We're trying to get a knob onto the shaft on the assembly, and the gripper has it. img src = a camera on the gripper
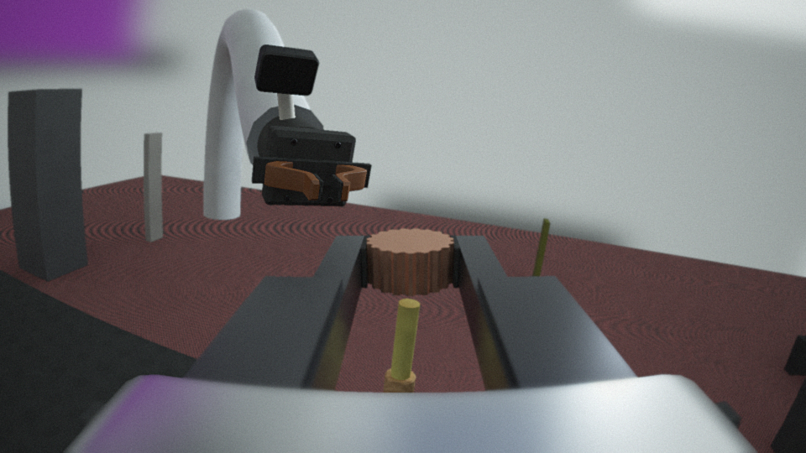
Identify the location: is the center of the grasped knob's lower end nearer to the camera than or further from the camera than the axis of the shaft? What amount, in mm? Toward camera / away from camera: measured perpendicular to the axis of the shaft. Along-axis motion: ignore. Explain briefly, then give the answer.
Lower end at (410, 279), shaft at (409, 303)
Gap along the axis ≈ 6.8 mm
Pushed straight on, it lands at (407, 298)
Its miss has a component of 4.7 px further from the camera
Scale that way ≈ 1.25 px/mm
Offset = 4.7 / 1.25 = 3.8 mm
Answer: Further, 3.8 mm

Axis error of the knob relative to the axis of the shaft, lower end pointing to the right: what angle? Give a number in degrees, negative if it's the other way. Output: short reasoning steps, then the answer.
Lower end at (410, 279)
10 mm back along its center line: (410, 250)
If it were straight, that would be at (413, 250)
The difference has a component of 3.5 px to the left
At about 3.13 px/mm, that's 3.5 / 3.13 = 1.1 mm
Its top leans asin(1.1 / 10) = 6° that way, so its lower end points to the right
Answer: 6
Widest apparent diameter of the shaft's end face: 21 px
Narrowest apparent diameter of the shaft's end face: 9 px
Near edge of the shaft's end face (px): (408, 307)
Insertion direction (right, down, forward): [-0.11, 0.96, 0.25]
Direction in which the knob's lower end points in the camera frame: [0.00, 0.97, 0.25]
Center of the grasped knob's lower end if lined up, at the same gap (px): (411, 283)
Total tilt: 6 degrees
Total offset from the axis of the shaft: 3.8 mm
